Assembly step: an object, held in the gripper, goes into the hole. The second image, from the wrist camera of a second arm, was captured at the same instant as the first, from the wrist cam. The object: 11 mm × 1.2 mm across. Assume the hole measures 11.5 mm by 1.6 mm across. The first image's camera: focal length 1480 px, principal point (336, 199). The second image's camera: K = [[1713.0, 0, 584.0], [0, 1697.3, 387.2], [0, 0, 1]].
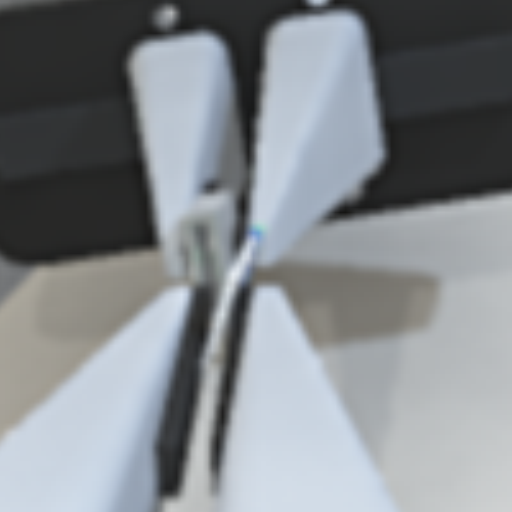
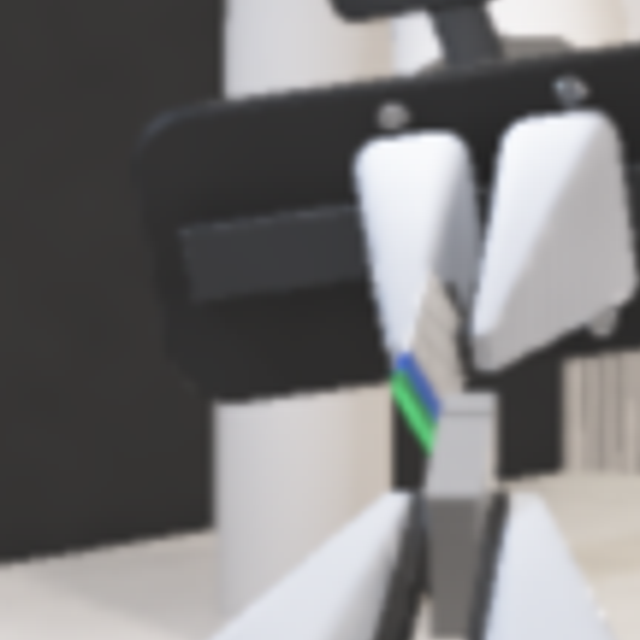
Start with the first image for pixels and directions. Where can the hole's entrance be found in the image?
(207, 267)
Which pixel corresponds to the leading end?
(246, 266)
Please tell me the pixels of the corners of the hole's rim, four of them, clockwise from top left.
(194, 225), (206, 224), (221, 309), (208, 311)
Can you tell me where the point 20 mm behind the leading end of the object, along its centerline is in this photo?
(233, 294)
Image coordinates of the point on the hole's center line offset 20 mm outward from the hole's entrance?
(190, 293)
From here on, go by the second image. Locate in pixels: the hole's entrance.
(471, 458)
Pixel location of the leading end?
(420, 427)
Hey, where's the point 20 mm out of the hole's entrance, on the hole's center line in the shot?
(482, 384)
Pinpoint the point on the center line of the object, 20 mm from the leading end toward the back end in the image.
(435, 358)
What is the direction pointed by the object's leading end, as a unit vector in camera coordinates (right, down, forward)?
[0.00, 0.38, -0.92]
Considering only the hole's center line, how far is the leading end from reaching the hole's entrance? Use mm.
7.3 mm
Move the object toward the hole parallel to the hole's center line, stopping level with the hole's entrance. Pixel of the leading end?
(414, 455)
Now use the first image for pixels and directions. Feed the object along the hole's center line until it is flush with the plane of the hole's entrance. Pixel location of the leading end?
(250, 258)
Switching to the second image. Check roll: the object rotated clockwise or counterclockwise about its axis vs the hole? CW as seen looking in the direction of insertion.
Clockwise
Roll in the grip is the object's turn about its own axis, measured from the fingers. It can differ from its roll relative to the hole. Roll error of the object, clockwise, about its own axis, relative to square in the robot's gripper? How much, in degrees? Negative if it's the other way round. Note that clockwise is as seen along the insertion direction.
19
